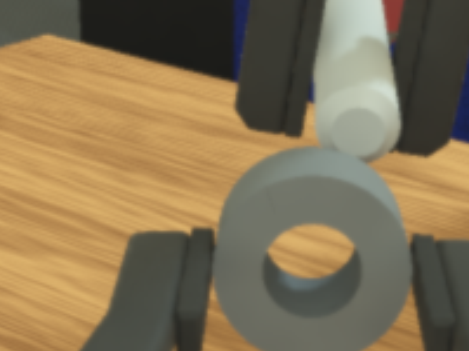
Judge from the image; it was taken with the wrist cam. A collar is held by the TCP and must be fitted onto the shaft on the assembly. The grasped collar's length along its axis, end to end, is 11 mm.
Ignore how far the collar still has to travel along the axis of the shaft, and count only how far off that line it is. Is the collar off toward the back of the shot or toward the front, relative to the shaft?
Toward the back
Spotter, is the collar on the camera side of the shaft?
No
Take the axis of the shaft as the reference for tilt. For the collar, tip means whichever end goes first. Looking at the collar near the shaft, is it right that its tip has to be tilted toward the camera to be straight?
Yes
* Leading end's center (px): [310, 235]
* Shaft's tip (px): [358, 132]
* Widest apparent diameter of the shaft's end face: 54 px
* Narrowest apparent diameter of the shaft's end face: 49 px
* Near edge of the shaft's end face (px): [357, 107]
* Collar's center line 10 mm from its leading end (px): [312, 269]
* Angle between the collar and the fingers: 4°
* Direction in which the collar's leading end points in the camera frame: [-0.01, -0.32, 0.95]
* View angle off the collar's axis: 18°
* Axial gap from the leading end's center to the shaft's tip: 0.004 m
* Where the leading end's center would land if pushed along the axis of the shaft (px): [310, 217]
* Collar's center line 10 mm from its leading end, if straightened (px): [311, 287]
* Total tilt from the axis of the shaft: 11°
